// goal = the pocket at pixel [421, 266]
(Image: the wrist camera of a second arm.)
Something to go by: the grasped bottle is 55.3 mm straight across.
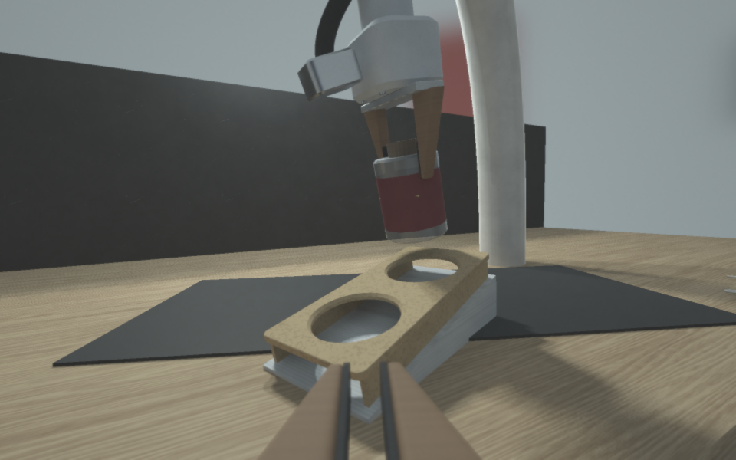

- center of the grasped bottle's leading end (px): (416, 234)
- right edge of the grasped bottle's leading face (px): (445, 229)
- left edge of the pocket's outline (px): (386, 270)
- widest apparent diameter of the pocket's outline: 71 px
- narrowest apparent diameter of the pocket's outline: 26 px
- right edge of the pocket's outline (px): (457, 262)
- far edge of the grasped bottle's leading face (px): (415, 226)
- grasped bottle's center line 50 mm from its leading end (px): (408, 179)
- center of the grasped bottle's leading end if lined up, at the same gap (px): (419, 245)
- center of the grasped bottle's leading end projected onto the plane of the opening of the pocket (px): (419, 252)

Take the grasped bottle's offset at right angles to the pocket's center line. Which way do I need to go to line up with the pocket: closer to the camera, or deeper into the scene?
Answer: Closer to the camera.

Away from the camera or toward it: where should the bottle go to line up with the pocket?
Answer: Toward it

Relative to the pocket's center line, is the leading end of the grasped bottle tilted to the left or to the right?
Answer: right

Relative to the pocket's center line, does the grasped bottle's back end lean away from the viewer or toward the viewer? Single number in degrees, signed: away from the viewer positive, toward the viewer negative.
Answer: -1
